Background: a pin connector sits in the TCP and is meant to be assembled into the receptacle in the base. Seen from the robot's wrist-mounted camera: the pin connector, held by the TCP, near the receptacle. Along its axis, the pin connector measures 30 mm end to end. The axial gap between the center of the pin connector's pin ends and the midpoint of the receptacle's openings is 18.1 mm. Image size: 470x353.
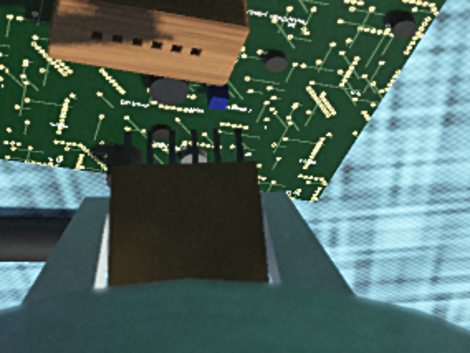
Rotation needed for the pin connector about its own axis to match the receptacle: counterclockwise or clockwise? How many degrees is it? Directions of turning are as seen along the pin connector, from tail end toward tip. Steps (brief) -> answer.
Across its tip, its midline runs from (124, 133) to (241, 129)
Matched to the receptacle, that would run from (125, 123) to (238, 139)
So it's rolled about 16° counterclockwise
=> clockwise, 16°
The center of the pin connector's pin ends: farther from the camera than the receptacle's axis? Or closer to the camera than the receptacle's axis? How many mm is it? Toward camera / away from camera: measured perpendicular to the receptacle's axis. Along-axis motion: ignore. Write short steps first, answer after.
Tip at (182, 131), receptacle at (146, 44)
Gap along the axis ≈ 18.1 mm
Pushed straight in, it lands at (180, 50)
Its miss has a component of 6.0 px farther from the camera
Scale that way ≈ 4.03 px/mm
Offset = 6.0 / 4.03 = 1.5 mm
=> farther, 1.5 mm
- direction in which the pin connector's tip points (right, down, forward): [-0.02, -0.72, 0.70]
